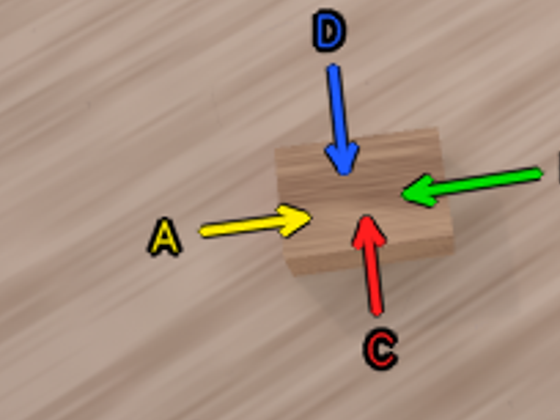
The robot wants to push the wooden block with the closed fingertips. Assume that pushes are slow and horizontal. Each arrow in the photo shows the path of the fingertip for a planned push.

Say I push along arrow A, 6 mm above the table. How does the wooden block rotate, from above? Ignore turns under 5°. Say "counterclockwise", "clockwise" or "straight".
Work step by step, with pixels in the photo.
The push goes from (203, 231) to (304, 217).
In the photo, it goes mostly right.
The center of mass is at (365, 202). Projected to the push's height, it's at (366, 206).
The push's line passes through the center of mass.
Pushing right, through the center of mass, slides it with almost no turn.
Answer: straight
